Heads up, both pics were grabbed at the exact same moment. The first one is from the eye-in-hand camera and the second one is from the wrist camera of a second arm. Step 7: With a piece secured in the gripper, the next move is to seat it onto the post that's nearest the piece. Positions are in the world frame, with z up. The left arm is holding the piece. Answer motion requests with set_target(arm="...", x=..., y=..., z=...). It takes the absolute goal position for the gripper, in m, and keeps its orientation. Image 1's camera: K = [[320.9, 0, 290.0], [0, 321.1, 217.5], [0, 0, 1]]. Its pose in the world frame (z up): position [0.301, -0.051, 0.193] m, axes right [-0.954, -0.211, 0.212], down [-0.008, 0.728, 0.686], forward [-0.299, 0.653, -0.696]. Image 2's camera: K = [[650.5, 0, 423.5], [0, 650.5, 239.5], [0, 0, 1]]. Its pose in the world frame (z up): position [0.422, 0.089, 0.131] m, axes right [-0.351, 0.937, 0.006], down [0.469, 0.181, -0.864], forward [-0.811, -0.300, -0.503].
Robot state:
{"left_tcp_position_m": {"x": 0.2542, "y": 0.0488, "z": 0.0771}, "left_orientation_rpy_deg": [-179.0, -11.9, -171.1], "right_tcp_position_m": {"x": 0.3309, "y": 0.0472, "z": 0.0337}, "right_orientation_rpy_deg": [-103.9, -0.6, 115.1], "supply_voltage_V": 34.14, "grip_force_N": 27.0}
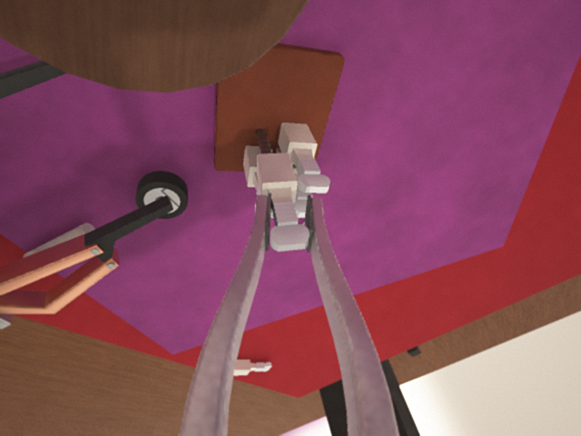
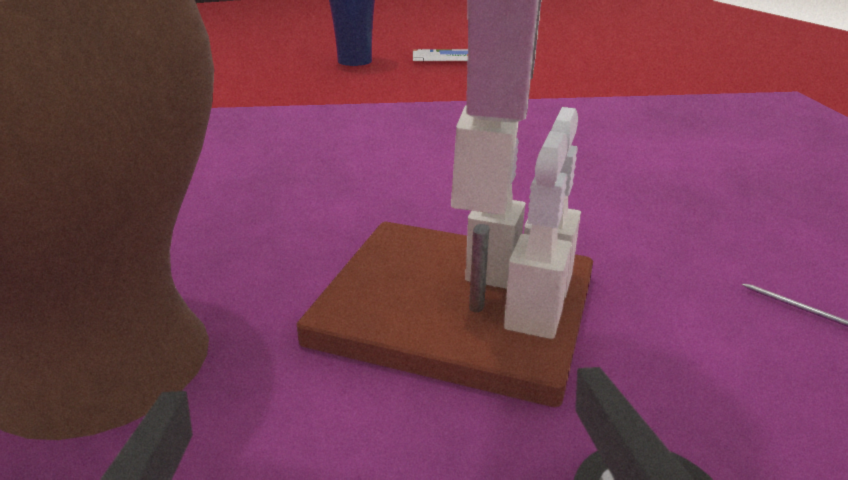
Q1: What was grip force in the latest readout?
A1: 27.0 N

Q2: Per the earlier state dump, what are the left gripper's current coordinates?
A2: {"x": 0.2542, "y": 0.0488, "z": 0.0771}

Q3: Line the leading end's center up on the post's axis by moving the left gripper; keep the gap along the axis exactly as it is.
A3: set_target(arm="left", x=0.2552, y=0.0496, z=0.0771)
